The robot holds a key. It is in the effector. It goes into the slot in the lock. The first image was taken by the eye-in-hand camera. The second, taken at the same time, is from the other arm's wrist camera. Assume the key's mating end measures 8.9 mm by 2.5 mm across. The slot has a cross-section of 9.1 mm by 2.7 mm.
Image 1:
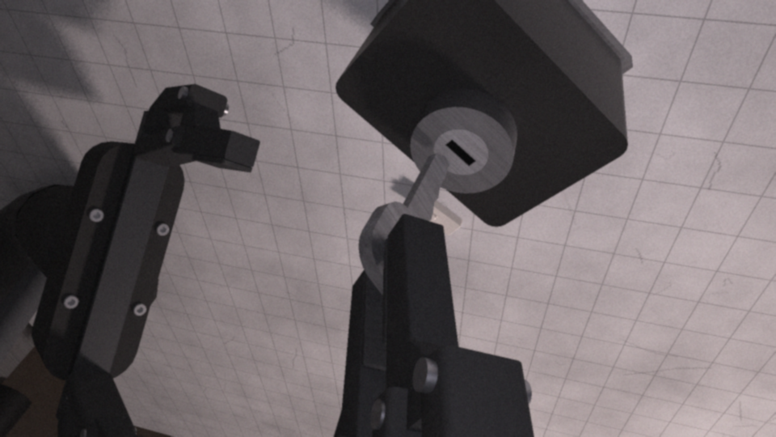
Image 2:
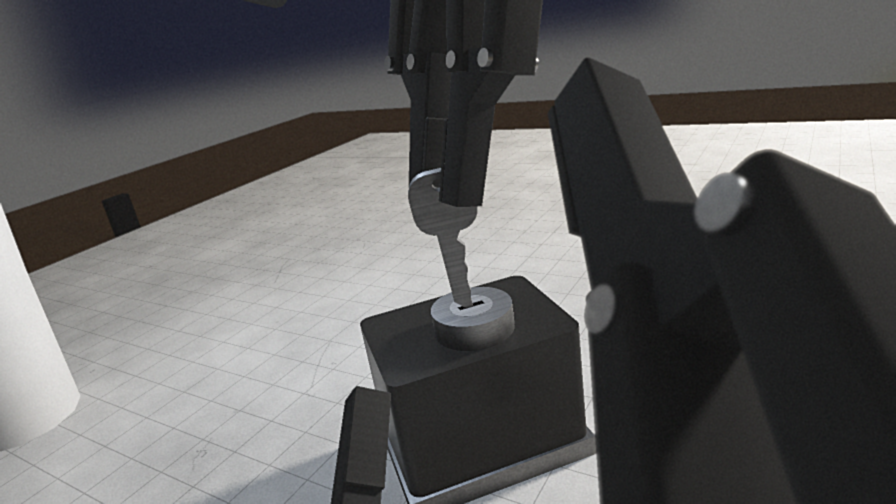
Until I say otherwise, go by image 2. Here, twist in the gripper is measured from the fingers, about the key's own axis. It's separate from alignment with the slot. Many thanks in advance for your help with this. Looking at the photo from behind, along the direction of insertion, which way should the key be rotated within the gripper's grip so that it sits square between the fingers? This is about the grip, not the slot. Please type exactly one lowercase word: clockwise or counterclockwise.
counterclockwise

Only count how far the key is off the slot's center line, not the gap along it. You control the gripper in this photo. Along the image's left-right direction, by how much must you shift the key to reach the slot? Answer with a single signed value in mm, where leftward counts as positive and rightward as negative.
-1 mm

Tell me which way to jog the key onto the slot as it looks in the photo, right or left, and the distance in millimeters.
Right, 1 millimeter

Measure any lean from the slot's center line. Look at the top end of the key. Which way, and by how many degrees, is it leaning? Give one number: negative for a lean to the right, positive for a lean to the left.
+4.9°

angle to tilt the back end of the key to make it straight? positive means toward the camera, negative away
-2.0°

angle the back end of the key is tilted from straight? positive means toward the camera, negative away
+2.0°

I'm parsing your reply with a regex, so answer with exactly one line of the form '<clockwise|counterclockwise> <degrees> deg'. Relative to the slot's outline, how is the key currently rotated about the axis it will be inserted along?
clockwise 16.6 deg

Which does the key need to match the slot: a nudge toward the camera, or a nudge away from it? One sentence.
It needs a nudge away from the camera.

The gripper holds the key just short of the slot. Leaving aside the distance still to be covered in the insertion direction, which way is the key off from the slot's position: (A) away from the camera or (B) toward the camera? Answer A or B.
B
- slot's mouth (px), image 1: (460, 152)
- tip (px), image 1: (443, 161)
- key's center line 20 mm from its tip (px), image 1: (422, 205)
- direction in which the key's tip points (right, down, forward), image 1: [0.33, -0.62, 0.71]
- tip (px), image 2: (468, 305)
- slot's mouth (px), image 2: (471, 305)
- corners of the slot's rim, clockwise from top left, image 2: (457, 307), (481, 300), (484, 303), (460, 310)
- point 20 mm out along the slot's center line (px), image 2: (463, 252)
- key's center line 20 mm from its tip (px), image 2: (455, 252)
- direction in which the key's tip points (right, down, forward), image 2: [0.23, 0.88, 0.41]
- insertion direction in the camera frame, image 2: [0.15, 0.91, 0.38]
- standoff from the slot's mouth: 3 mm
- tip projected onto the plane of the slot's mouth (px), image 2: (470, 311)
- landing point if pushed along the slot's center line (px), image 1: (445, 156)
